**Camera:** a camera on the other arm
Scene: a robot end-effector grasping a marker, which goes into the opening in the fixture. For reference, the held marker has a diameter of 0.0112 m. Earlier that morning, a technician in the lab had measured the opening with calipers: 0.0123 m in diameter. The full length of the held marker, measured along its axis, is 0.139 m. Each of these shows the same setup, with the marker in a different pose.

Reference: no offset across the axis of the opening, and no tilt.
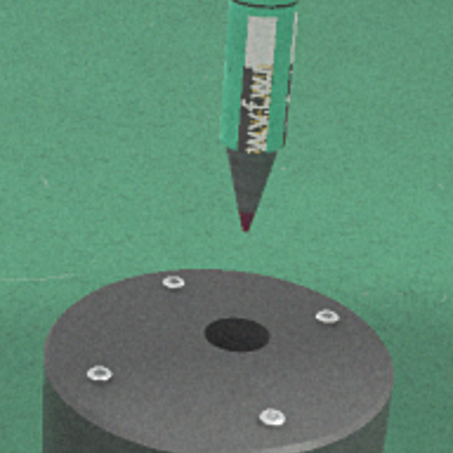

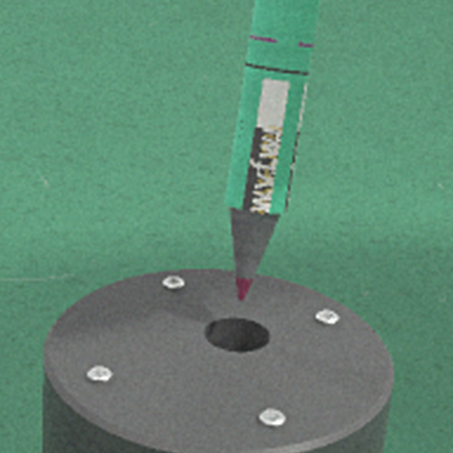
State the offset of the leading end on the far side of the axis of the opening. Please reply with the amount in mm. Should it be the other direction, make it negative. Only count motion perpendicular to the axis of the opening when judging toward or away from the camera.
1
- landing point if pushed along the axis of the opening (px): [238, 330]

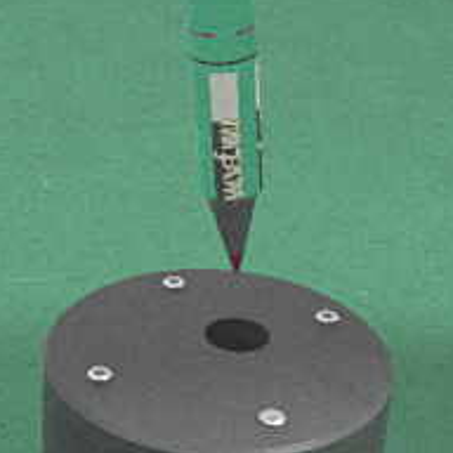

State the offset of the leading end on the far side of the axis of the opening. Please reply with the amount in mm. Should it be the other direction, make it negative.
3
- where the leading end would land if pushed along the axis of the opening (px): [232, 325]

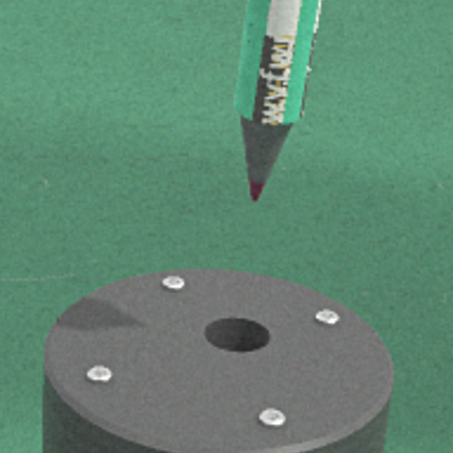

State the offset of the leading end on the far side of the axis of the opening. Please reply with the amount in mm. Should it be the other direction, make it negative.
-5
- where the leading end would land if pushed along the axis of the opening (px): [242, 350]

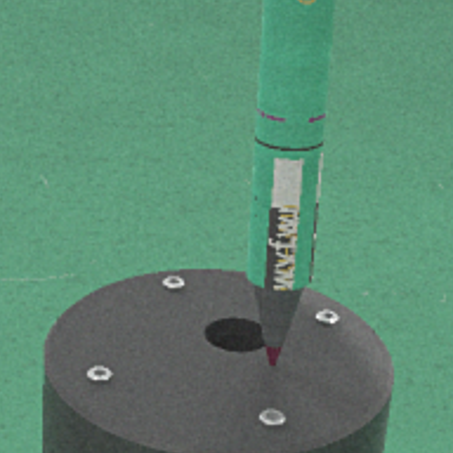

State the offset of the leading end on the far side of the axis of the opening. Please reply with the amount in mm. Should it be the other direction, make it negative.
-9
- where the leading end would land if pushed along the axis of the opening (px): [272, 365]
